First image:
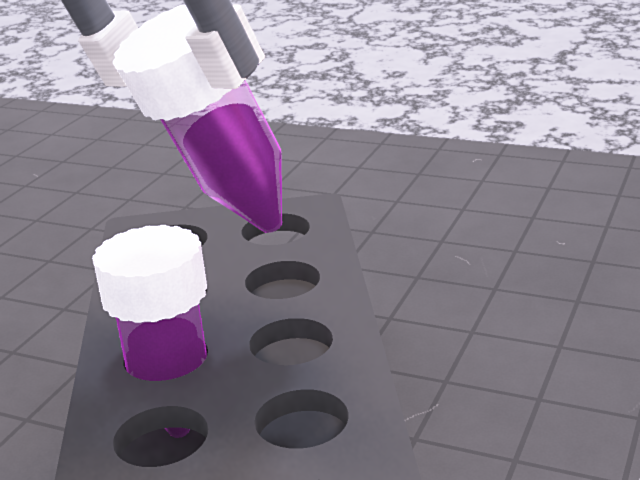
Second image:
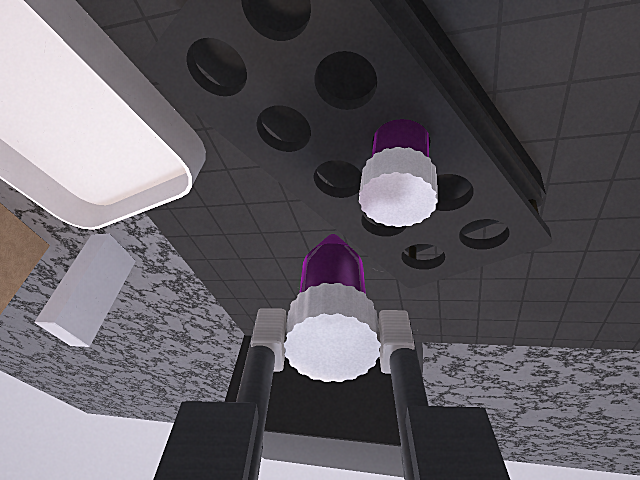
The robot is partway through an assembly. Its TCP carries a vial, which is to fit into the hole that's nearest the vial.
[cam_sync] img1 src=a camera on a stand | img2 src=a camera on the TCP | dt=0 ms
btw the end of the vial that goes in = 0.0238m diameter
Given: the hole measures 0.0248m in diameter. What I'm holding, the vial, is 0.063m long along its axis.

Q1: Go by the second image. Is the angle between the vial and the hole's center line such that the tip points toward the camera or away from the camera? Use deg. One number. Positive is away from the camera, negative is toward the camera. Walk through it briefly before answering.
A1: If it were straight, the vial would be seen about 52° from end-on
It's seen about 32° from end-on
Its tail end leans 52 - 32 = 20° toward the camera, so its tip points away from the camera
Answer: +20
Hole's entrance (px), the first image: [290, 340]
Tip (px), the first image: [272, 225]
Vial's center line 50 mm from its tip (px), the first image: [192, 80]
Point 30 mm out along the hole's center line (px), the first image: [281, 252]
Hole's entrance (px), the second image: [338, 179]
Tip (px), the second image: [333, 239]
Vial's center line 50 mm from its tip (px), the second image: [332, 319]
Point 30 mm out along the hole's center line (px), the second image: [329, 225]
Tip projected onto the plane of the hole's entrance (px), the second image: [343, 180]
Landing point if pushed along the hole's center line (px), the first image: [284, 337]

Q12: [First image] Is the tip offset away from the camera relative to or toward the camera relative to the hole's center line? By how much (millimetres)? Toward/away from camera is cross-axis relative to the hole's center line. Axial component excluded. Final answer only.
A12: Away, 2.0 mm

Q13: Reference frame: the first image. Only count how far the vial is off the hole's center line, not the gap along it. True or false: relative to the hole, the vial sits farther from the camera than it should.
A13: True
